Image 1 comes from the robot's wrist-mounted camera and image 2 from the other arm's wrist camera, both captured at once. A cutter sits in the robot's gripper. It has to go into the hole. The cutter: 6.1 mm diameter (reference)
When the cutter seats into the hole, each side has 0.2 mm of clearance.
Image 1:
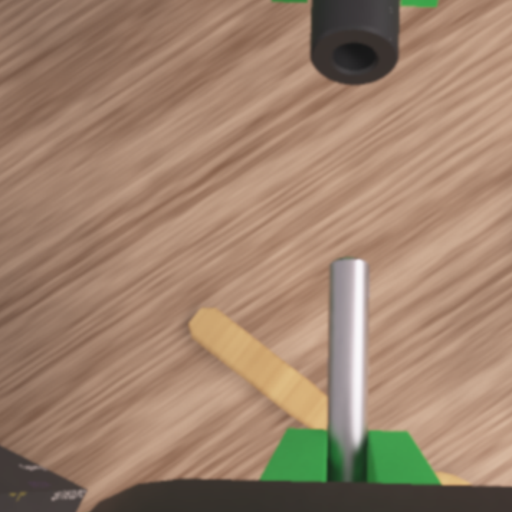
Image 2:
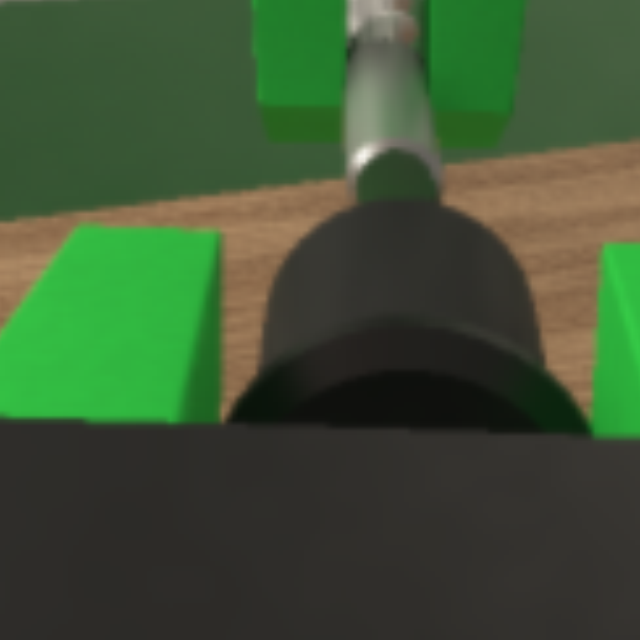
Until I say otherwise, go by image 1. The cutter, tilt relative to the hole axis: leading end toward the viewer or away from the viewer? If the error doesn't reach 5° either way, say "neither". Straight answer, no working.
neither
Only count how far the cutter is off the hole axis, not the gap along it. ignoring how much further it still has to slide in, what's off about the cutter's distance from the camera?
it's too far
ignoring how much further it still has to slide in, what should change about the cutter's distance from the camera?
make it closer
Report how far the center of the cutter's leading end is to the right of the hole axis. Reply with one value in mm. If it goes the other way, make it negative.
0
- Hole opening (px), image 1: (354, 59)
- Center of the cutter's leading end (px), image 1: (349, 262)
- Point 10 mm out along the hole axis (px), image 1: (352, 124)
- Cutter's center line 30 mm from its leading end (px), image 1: (347, 464)
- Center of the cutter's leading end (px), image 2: (395, 187)
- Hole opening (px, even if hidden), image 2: (400, 326)
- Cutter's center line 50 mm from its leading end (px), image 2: (380, 39)
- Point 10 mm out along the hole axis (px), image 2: (398, 262)
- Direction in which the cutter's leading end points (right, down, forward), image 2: [0.01, 0.27, -0.96]
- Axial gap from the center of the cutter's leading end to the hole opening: 30 mm
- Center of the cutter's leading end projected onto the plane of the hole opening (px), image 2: (399, 361)
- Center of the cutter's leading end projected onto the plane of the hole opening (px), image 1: (353, 67)
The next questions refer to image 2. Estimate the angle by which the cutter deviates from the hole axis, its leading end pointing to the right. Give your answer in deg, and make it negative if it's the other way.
1
